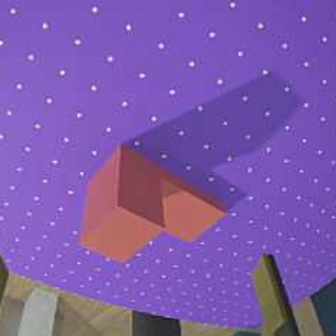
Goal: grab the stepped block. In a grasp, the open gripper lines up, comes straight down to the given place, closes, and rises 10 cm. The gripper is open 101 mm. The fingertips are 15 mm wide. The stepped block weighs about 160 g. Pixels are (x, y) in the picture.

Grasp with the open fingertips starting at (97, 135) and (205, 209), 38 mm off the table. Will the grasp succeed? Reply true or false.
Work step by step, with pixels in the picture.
Way in: clear.
Between the pads: nothing. They close 4 mm to the side of it.
Answer: false
